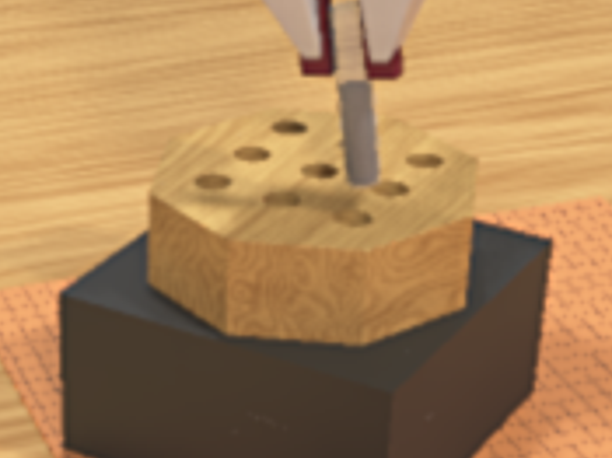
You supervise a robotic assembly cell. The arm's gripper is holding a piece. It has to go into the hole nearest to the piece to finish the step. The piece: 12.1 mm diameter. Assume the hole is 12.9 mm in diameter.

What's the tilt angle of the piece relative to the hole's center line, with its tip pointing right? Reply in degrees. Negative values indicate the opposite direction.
8

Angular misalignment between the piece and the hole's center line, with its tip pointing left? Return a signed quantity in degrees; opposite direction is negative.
-8

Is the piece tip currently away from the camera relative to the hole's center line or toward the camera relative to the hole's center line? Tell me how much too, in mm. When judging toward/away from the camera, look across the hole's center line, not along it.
Can't tell exactly from this view: somewhere between 2 mm toward and 9 mm away. A closer look or another angle would help.

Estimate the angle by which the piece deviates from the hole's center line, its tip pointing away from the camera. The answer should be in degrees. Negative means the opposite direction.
-3
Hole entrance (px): (352, 218)
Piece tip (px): (363, 182)
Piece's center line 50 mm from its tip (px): (350, 30)
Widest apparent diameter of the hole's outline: 40 px
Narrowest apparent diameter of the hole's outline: 17 px
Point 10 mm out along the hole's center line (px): (354, 189)
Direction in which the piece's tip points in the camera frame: [0.14, 0.84, 0.52]
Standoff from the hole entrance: 10 mm
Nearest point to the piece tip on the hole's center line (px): (354, 190)
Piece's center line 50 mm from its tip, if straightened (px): (373, 33)
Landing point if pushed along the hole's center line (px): (361, 209)
